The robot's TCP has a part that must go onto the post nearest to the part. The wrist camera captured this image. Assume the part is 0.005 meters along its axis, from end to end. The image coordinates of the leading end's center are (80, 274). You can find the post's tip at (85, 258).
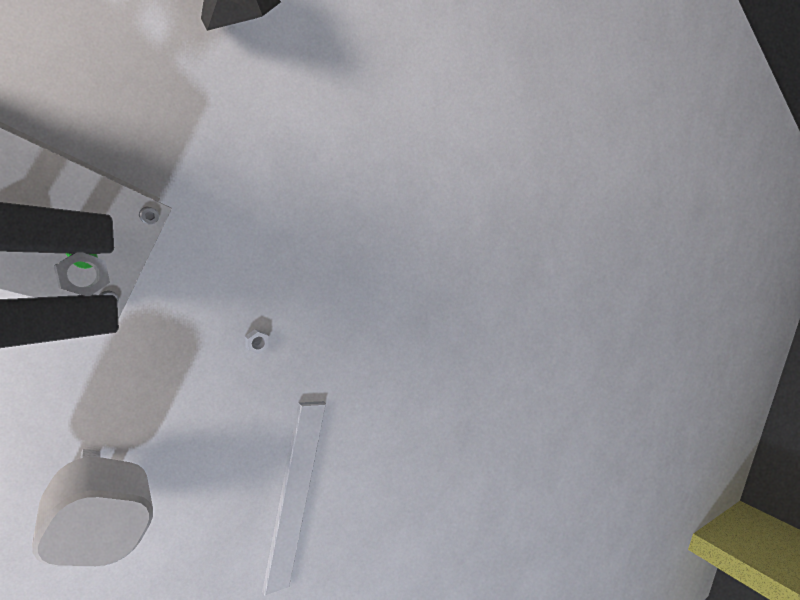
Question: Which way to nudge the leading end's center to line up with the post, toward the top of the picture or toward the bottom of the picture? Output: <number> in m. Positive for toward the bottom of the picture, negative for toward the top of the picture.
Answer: -0.0014
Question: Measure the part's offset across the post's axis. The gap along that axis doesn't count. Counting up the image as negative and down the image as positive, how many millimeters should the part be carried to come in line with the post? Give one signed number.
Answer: -1.4 mm
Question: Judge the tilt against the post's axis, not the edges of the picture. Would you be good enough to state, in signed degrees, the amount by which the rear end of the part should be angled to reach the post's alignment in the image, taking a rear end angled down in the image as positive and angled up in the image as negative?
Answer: +13°
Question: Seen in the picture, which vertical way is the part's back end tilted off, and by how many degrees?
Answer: Up, 13°
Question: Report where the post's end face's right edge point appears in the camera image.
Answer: (98, 256)
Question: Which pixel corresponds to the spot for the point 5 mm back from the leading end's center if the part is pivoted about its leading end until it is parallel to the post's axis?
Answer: (84, 279)
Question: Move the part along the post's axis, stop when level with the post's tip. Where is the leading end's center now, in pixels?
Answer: (73, 265)
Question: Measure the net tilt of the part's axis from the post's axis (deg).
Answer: 13
